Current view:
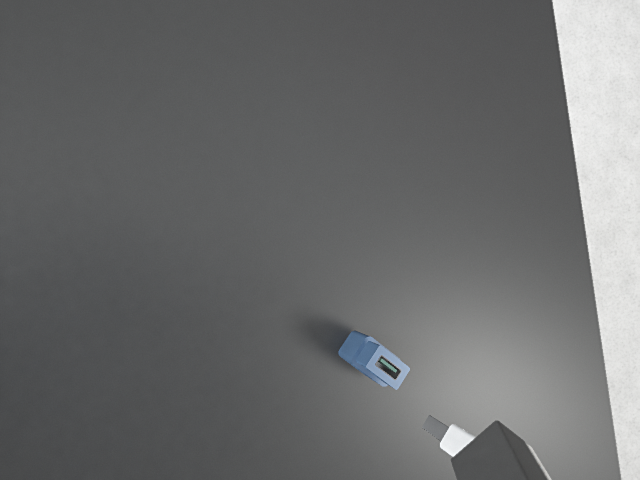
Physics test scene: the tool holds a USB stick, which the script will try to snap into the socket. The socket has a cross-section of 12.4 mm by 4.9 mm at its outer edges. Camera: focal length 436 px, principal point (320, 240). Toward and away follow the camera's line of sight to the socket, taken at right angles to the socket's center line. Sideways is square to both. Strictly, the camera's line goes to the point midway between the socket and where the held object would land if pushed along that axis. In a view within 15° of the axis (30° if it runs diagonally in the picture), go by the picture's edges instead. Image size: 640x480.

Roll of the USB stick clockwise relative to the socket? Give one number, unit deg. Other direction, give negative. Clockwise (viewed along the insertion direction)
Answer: 0
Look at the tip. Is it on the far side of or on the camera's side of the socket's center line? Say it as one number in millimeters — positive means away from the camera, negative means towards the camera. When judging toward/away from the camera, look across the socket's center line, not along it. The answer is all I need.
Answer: -9.5
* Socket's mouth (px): (388, 367)
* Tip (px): (438, 431)
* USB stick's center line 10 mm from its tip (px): (457, 443)
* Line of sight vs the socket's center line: 28°
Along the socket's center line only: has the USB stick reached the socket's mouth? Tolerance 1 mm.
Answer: No
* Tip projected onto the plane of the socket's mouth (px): (361, 378)
